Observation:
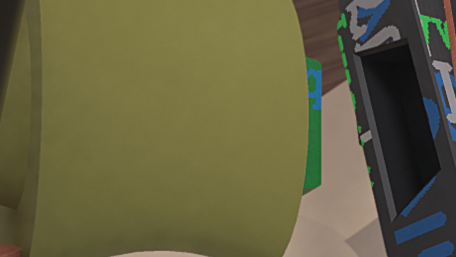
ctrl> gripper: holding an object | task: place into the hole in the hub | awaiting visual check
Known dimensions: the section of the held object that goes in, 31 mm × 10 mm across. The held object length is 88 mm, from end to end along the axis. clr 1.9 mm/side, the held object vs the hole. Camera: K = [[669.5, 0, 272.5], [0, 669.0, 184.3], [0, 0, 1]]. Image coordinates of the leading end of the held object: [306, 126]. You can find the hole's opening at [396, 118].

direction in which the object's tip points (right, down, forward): [0.83, 0.01, 0.56]
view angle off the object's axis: 54°
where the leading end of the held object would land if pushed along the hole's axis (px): [373, 133]
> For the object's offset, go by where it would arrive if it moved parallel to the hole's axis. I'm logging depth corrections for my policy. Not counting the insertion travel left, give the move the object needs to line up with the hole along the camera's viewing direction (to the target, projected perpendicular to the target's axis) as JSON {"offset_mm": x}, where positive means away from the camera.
{"offset_mm": -6}
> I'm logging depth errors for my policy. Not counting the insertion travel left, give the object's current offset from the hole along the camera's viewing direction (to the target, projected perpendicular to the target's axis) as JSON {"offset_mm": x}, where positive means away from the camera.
{"offset_mm": 6}
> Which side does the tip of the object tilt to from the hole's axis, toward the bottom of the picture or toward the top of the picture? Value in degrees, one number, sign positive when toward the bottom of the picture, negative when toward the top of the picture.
-1
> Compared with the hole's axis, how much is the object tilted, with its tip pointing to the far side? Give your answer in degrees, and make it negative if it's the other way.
1
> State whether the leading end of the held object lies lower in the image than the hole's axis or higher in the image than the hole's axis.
lower
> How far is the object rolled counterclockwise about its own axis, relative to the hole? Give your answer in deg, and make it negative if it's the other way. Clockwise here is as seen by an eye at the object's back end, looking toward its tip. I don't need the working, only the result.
-20
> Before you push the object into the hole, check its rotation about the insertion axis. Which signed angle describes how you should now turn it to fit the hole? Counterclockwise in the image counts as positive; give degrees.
+20°
